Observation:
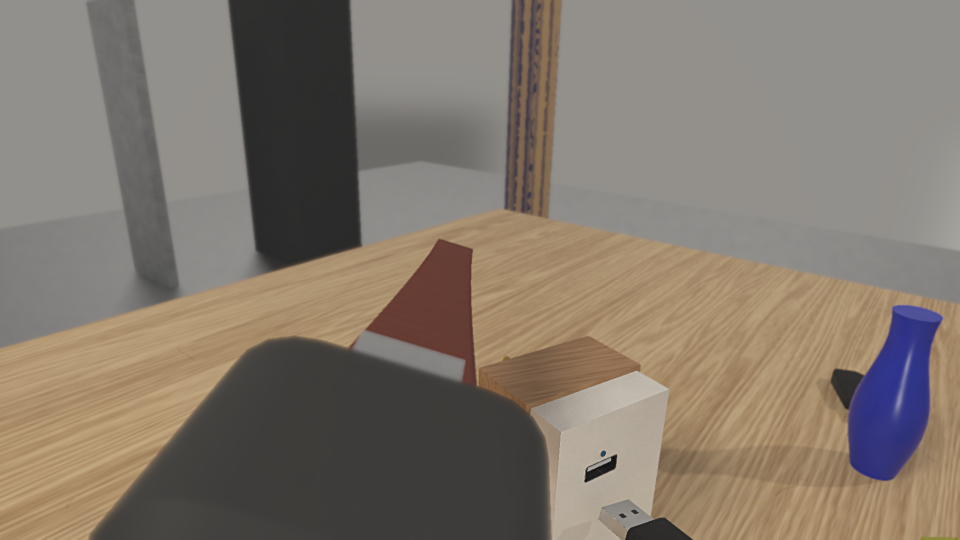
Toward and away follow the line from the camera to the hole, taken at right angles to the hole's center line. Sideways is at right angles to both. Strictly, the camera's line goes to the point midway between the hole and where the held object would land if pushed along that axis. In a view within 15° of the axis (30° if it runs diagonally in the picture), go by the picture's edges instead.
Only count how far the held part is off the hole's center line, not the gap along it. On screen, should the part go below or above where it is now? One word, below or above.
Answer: above
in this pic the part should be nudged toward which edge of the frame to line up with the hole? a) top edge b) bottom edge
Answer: a
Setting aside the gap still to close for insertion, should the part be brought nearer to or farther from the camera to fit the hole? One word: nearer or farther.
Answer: nearer
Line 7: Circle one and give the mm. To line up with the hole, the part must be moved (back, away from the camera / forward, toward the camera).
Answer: Forward, toward the camera, 10 mm
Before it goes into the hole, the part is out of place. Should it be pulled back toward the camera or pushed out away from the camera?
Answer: Pulled back
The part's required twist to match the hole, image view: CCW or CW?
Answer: CCW
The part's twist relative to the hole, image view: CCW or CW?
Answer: CW
